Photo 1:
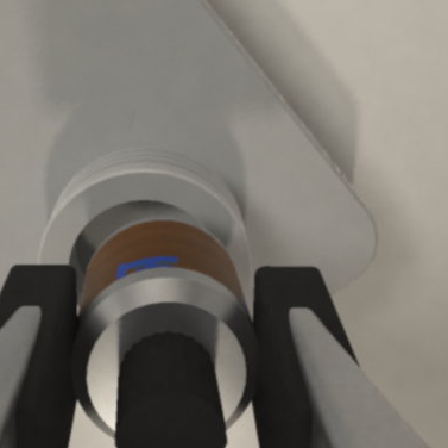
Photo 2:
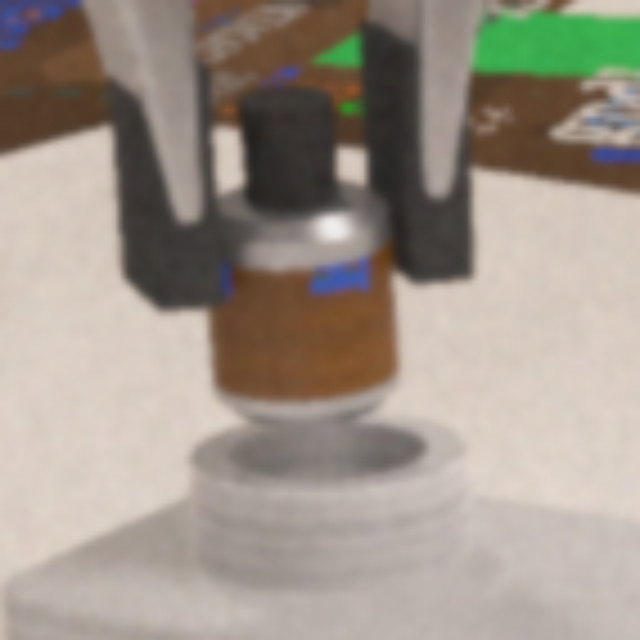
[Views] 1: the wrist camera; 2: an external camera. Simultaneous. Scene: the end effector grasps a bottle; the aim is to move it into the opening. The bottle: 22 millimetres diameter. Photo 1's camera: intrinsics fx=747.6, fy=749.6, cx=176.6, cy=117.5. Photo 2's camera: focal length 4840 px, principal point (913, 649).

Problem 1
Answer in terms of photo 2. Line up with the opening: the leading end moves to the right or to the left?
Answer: Right
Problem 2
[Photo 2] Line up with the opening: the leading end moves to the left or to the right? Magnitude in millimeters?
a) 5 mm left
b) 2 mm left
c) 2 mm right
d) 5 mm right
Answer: c
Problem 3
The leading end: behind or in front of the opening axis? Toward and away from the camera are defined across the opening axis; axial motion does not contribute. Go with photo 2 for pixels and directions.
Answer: In front
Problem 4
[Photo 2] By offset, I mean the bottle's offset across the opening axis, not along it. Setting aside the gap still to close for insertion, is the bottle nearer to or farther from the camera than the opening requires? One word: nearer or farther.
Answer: nearer
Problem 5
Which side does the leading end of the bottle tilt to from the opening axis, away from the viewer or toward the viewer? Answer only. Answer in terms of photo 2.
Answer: Away
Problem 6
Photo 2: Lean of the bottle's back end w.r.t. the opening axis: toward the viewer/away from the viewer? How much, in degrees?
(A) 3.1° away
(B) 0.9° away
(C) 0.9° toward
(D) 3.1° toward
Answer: D
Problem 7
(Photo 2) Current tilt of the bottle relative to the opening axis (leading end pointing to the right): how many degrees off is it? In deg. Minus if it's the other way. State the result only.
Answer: +1.4
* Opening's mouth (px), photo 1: (144, 272)
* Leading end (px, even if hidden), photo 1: (160, 284)
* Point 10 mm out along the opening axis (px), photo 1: (142, 304)
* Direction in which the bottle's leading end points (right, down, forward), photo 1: [-0.05, -0.20, 0.98]
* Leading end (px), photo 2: (308, 401)
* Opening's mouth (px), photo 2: (328, 450)
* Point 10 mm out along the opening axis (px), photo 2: (324, 369)
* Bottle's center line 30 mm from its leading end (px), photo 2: (289, 155)
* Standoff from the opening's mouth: 7 mm
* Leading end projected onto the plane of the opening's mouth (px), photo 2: (311, 456)
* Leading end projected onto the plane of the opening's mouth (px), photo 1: (161, 263)
